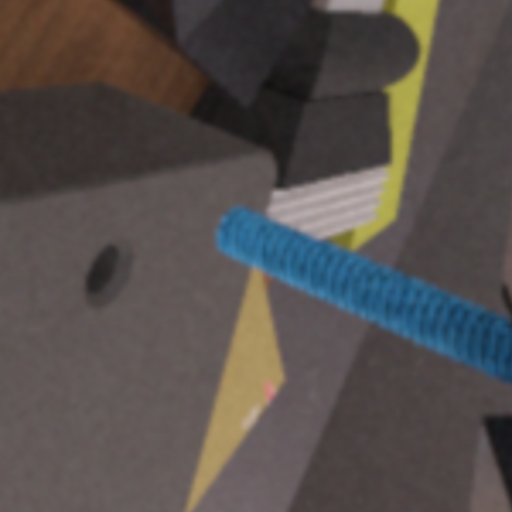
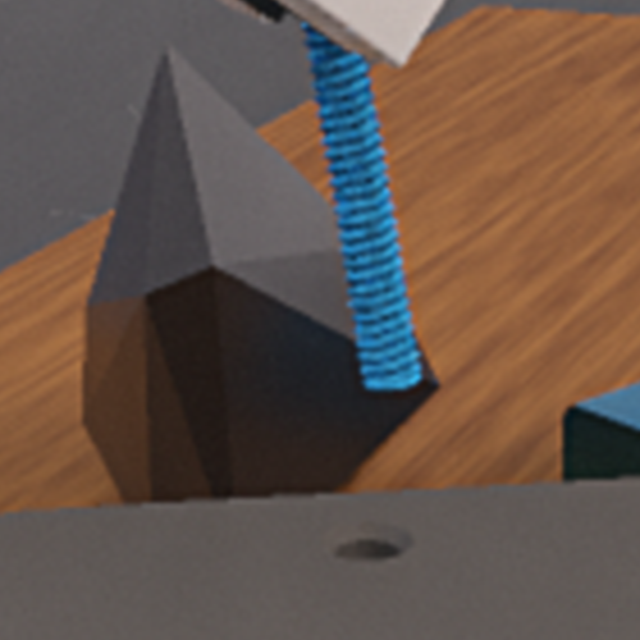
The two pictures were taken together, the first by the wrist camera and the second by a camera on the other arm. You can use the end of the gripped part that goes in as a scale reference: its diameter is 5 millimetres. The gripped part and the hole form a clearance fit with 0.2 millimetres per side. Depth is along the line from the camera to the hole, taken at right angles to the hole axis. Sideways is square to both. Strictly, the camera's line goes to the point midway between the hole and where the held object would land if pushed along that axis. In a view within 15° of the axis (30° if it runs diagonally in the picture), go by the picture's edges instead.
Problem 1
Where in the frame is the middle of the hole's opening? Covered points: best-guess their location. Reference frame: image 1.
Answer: (109,273)
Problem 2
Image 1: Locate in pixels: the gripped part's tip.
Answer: (232,229)
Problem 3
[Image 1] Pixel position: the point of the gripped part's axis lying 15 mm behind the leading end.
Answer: (359,285)
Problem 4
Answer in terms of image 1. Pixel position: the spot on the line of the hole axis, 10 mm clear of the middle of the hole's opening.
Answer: (189,316)
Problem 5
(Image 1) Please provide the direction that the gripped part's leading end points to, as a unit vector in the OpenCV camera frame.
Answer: [-0.71, -0.23, 0.67]
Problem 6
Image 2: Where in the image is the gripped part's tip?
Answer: (393,382)
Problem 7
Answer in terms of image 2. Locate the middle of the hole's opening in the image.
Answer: (366,541)
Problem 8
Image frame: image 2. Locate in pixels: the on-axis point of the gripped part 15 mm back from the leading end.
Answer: (363,205)
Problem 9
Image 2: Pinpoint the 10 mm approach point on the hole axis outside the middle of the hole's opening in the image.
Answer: (365,426)
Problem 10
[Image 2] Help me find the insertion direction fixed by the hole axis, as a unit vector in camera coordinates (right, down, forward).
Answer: [0.04, 0.90, 0.43]
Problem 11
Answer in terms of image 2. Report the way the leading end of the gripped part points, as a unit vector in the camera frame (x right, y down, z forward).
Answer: [0.19, 0.92, 0.36]
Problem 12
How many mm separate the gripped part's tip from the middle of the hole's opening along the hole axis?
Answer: 10.4 mm
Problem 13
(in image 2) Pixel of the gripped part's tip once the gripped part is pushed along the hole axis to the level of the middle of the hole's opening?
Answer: (393,497)
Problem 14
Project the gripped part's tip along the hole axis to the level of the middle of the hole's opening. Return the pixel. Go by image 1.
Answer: (148,189)
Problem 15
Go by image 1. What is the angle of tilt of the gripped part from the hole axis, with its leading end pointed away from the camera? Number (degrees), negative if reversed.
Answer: 10
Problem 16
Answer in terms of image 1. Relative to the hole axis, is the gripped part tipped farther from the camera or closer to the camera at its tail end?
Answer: closer
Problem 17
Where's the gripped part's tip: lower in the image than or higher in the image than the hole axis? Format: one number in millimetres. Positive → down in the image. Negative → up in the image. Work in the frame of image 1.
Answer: -9.2
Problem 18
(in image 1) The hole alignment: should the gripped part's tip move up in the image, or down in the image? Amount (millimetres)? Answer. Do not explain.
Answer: 9.2 mm down
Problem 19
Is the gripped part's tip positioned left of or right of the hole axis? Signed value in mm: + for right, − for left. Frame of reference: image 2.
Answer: 2.3
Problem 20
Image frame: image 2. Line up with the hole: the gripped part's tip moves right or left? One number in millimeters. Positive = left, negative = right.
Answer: 2.3
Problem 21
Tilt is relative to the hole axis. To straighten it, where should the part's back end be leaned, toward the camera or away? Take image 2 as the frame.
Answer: It should be leaned toward the camera.
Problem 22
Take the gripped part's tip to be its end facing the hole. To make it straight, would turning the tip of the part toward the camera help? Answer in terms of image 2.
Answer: No
